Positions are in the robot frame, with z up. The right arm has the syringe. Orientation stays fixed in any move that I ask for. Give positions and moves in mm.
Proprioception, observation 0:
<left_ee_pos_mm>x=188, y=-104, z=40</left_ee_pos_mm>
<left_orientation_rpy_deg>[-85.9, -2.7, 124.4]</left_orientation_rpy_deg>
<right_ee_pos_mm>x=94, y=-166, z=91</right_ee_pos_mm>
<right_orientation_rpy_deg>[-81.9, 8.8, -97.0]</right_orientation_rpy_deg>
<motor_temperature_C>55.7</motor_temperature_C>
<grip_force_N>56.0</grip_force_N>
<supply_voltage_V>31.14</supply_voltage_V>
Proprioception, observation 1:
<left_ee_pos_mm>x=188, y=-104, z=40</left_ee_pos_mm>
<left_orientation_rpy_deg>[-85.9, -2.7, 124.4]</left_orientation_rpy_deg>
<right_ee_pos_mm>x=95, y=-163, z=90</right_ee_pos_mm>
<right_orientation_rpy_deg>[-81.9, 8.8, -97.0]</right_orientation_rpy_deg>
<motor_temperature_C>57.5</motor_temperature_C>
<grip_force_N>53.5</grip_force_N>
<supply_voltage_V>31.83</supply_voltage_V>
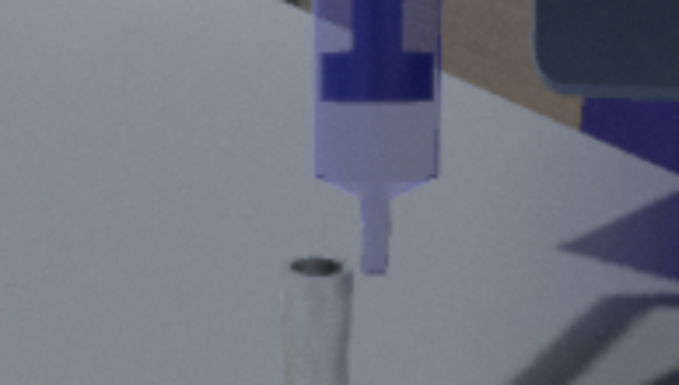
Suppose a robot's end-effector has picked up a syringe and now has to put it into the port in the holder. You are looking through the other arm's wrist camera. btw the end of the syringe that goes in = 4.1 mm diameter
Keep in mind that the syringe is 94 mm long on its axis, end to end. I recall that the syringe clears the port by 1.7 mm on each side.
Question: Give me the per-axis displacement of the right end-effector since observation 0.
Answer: x=1, y=3, z=-1

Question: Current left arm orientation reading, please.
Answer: [-85.9, -2.7, 124.4]

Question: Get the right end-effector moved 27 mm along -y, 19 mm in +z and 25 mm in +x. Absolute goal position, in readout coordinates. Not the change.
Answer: x=120, y=-190, z=109
